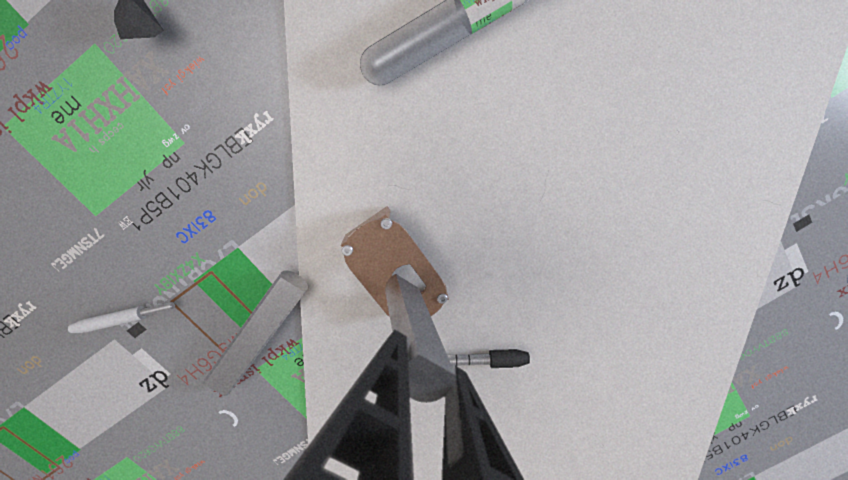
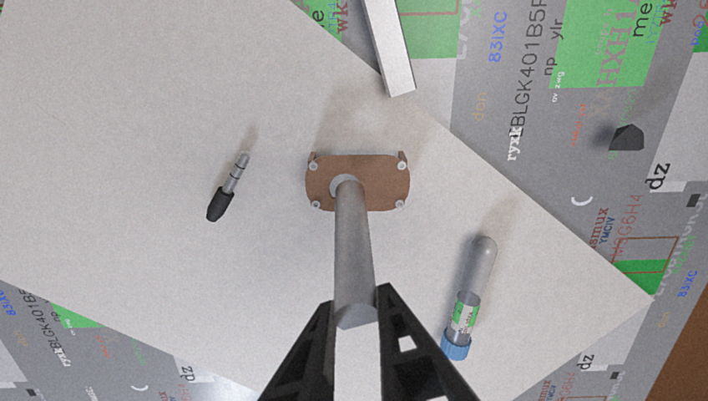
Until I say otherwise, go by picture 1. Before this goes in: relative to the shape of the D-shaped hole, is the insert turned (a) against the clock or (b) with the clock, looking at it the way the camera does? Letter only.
a
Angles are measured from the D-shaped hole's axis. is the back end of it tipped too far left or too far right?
right
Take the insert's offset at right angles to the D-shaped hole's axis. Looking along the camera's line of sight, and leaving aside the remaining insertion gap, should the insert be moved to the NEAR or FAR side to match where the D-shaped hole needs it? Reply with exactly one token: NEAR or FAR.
FAR
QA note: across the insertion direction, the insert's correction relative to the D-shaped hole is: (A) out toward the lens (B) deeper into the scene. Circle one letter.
B
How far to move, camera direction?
1 mm away from the camera.
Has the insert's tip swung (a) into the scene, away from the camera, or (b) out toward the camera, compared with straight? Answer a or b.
a
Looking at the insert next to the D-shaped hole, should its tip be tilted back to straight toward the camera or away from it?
Its tip should be tilted back toward the camera.
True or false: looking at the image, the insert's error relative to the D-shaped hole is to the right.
False
